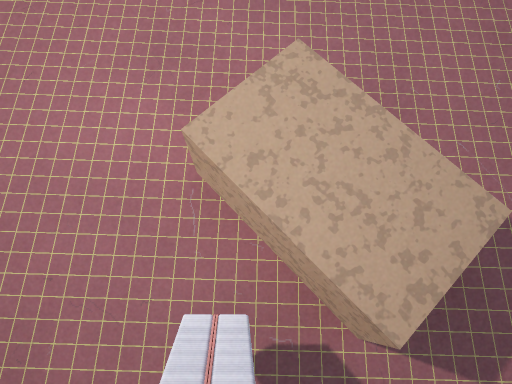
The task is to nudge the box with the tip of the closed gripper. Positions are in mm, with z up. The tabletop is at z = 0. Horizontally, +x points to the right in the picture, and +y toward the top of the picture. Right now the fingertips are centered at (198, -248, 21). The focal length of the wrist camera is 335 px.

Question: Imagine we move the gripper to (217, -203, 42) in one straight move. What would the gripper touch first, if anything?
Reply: The box

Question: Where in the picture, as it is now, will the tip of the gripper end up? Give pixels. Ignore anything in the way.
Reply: (280, 173)

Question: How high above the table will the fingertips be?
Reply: 42 mm
